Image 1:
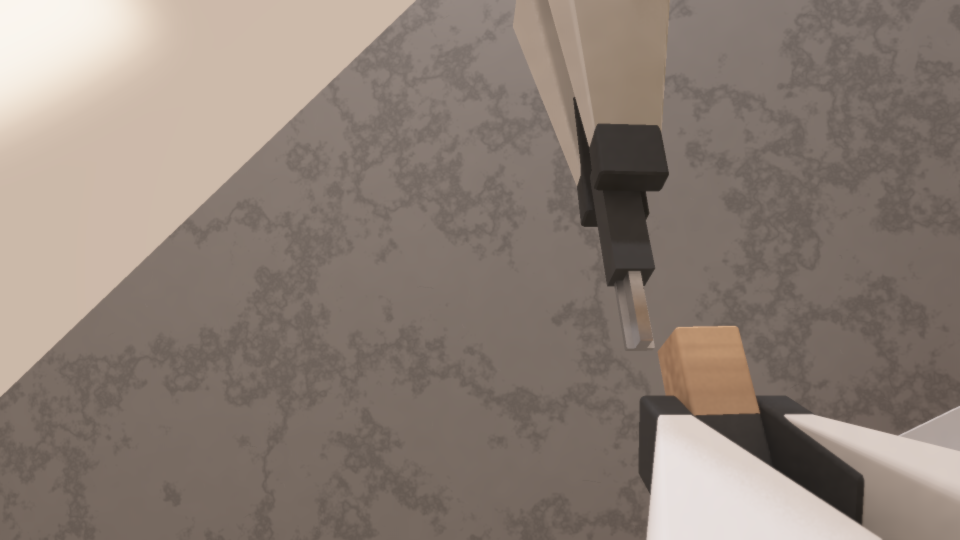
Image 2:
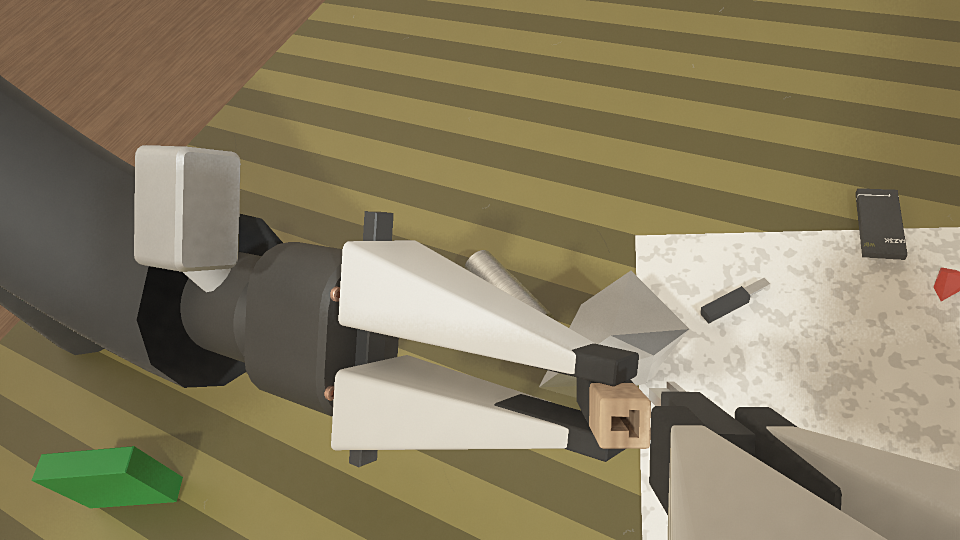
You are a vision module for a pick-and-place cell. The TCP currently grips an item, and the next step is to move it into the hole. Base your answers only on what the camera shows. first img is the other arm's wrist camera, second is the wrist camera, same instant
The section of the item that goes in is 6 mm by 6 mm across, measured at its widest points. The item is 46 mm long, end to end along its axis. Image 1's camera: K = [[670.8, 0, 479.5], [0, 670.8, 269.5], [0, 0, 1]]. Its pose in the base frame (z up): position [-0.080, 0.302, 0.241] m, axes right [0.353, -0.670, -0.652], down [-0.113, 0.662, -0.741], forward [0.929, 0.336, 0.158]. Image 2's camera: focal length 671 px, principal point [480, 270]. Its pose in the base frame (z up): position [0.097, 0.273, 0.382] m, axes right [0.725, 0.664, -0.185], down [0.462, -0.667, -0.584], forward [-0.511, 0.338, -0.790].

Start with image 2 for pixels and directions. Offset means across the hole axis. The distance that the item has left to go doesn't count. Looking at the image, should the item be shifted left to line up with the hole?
Yes
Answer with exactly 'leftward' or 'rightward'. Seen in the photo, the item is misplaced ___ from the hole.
rightward
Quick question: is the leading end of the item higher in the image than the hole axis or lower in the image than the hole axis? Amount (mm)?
Higher, 8.1 mm
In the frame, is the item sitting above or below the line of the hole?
Above
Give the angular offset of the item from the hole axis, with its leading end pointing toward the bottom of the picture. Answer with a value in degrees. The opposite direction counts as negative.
0
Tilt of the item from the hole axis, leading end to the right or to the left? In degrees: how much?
0°
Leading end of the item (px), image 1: [642, 345]
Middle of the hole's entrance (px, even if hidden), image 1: [696, 338]
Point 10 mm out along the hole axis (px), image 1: [686, 293]
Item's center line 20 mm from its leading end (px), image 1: [627, 261]
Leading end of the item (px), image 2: [660, 393]
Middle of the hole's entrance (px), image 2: [625, 424]
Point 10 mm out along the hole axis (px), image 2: [634, 436]
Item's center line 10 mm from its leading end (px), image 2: [672, 404]
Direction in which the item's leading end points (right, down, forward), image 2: [0.01, -0.06, 1.00]
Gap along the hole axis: 2.0 mm
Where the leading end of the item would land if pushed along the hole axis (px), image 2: [658, 391]
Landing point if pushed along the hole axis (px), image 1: [644, 354]
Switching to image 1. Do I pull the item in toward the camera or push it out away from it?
Pull it in toward the camera, 4.4 mm.
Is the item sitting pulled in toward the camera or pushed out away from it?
Pushed out away from the camera, 4.4 mm.
